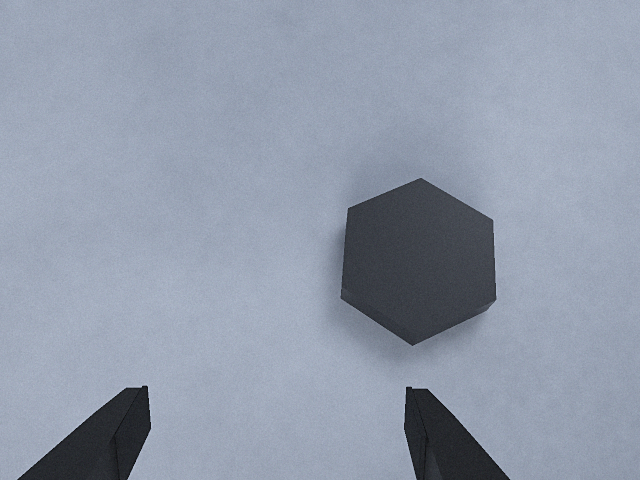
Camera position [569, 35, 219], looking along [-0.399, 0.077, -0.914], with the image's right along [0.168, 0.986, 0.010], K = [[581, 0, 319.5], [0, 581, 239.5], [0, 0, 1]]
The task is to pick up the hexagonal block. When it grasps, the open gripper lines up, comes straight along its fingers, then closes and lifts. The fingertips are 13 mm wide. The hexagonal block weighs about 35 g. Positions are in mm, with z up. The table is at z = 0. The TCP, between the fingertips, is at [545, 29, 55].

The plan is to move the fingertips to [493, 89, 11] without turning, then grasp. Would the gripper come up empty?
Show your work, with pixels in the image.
Open fingertips: [329, 261] and [509, 261]
Their height above the table: 11 mm
Way in: clear.
The fingers overlap it by 10 mm from their tips.
Width at the pads: 58 mm
Once gripped, the pads press on it about 5° from head-on.
Weight: about 35 g
Center of mass: [416, 259]
The pads can hold that.
Answer: No

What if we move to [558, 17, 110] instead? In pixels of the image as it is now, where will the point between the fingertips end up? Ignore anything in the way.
[206, 448]

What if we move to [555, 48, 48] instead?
[354, 435]

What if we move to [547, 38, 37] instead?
[312, 418]

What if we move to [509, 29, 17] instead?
[269, 321]
